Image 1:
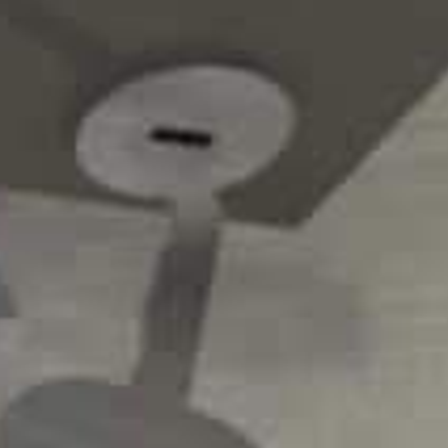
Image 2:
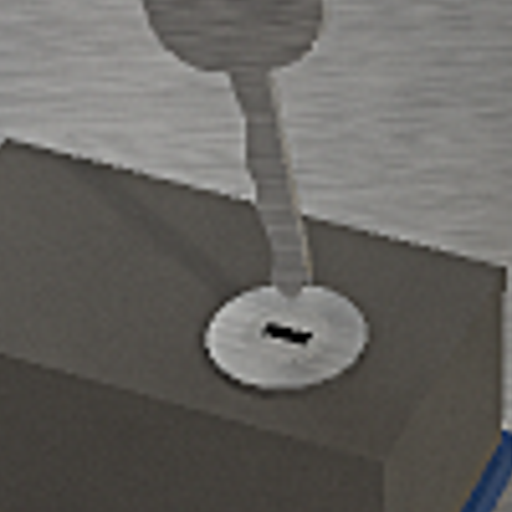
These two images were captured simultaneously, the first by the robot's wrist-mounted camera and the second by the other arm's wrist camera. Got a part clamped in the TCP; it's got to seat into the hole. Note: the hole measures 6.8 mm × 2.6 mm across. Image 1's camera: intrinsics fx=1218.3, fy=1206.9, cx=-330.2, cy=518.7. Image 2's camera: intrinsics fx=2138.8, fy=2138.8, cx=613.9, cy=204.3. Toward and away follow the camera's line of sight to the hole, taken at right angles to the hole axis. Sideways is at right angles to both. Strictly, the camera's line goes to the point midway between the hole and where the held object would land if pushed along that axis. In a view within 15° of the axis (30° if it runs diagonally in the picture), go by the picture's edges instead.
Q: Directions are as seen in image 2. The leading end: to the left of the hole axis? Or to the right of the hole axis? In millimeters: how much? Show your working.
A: Leading end at (294, 295), hole at (287, 334)
Gap along the axis ≈ 7.3 mm
Pushed straight in, it lands at (296, 335)
Its miss has a component of 9.5 px to the right
Scale that way ≈ 7.23 px/mm
Offset = 9.5 / 7.23 = 1.3 mm
Answer: 1.3 mm right

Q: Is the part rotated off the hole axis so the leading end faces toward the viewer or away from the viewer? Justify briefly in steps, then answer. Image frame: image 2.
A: If it were straight, the part would be seen about 50° from end-on
It's seen about 69° from end-on
Its back end leans 69 - 50 = 19° away from the viewer, so its leading end points toward the viewer
Answer: Toward

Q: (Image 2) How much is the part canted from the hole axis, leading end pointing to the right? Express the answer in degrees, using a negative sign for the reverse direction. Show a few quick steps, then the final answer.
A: Leading end at (294, 295)
30 mm back along its center line: (253, 89)
If it were straight, that would be at (284, 117)
The difference has a component of 29.0 px to the left
At about 7.71 px/mm, that's 29.0 / 7.71 = 3.8 mm
Its back end leans asin(3.8 / 30) = 7° that way, so its leading end points to the right
Answer: 7

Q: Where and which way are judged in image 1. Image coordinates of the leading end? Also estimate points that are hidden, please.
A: (196, 191)

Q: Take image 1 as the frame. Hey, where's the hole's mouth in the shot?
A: (181, 137)

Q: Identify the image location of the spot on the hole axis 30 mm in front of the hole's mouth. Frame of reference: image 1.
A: (188, 376)

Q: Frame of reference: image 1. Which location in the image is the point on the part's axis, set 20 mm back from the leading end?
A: (170, 314)

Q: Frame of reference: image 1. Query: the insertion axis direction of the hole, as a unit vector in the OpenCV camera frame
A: [0.12, -0.93, 0.35]

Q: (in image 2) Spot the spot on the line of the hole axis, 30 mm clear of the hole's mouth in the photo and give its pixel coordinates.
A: (276, 161)

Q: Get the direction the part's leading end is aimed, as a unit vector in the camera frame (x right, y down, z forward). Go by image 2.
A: [0.13, 0.93, 0.34]

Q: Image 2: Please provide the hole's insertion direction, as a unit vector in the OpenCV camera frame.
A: [-0.05, 0.79, 0.61]

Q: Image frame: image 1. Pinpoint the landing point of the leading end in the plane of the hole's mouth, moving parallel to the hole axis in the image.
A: (194, 136)
